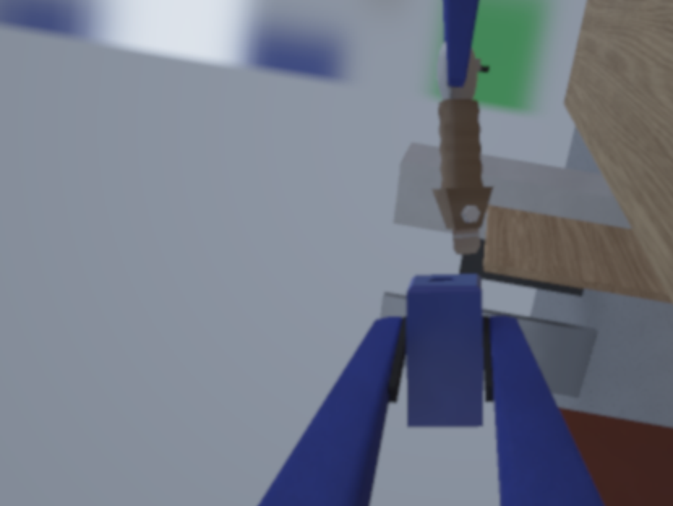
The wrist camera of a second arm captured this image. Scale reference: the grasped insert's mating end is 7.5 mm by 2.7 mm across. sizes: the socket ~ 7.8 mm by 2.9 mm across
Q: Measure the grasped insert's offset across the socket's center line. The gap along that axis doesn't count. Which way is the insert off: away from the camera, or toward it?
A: toward

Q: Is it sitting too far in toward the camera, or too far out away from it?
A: Too far in toward the camera

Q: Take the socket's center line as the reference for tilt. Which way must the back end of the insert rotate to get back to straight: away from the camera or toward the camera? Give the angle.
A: Toward the camera, 7°

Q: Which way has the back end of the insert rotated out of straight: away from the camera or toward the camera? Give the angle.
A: Away from the camera, 7°

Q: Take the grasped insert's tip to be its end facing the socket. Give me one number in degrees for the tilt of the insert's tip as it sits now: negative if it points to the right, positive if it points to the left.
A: -2°

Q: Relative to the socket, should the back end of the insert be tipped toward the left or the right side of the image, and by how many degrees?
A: Toward the right side, 2 degrees

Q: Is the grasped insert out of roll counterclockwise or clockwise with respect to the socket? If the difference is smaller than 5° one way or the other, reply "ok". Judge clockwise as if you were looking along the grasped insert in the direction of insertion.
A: Counterclockwise
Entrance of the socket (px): [442, 279]
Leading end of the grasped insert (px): [464, 253]
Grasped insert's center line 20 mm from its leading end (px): [461, 175]
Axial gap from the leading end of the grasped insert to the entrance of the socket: 8 mm
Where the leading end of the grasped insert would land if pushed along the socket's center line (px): [465, 285]
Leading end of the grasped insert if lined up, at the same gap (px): [442, 248]
